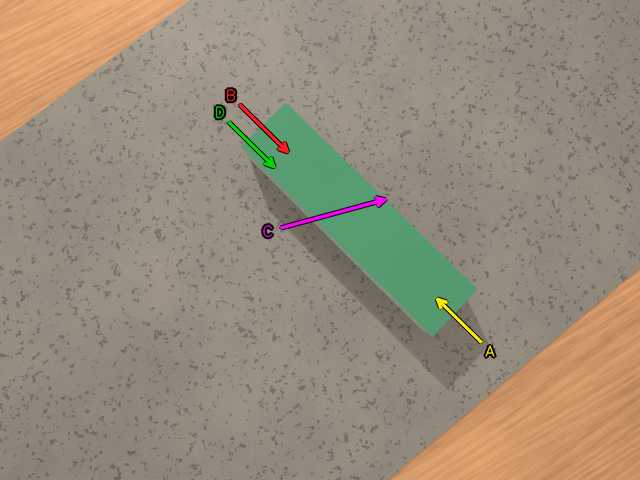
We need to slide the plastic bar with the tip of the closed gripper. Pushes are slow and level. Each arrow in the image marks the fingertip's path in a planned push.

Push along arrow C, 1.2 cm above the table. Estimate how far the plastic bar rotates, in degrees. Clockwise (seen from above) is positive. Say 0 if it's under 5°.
28
